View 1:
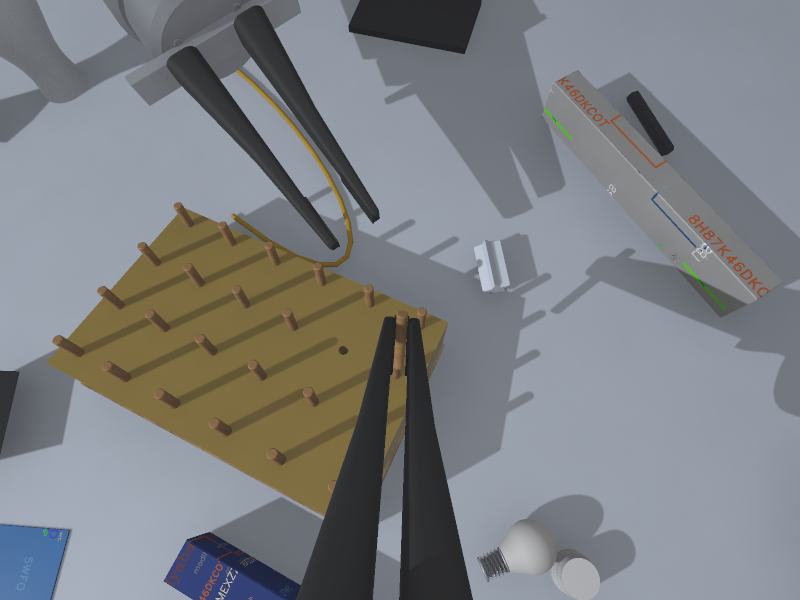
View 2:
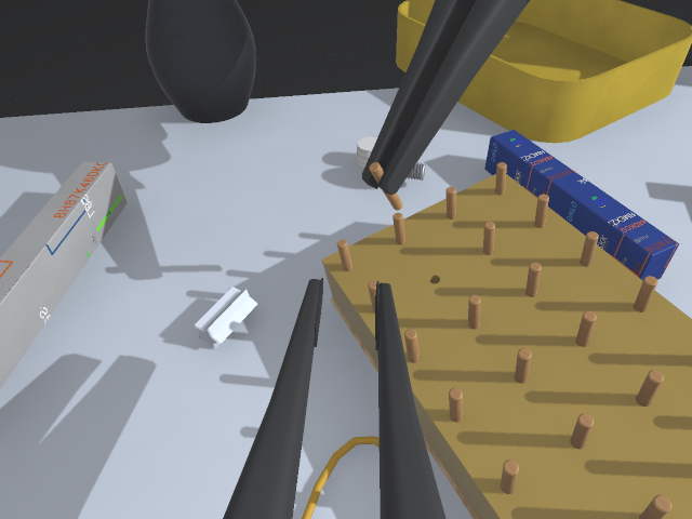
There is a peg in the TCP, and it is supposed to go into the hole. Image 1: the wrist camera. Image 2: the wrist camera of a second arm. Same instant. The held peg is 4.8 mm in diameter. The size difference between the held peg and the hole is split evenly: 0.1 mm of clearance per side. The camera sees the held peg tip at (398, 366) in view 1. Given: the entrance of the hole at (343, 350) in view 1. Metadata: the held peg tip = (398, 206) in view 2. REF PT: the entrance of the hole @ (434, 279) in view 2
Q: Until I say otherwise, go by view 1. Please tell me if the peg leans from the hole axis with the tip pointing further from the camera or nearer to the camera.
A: Nearer
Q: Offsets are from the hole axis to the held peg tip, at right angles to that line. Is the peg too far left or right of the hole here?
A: right
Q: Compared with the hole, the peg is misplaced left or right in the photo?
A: Right
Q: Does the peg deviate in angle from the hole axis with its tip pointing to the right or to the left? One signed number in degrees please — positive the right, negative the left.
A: -4
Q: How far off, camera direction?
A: 19.3 mm too close to the camera.
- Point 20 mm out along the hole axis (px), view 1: (339, 334)
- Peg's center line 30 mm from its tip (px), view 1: (402, 320)
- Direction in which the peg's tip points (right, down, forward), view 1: [-0.05, 0.74, 0.67]
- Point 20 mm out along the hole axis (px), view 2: (432, 249)
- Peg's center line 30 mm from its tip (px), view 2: (377, 171)
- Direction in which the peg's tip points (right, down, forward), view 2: [0.38, 0.41, 0.83]
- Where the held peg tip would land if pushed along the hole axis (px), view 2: (402, 236)
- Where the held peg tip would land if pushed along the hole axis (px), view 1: (398, 379)
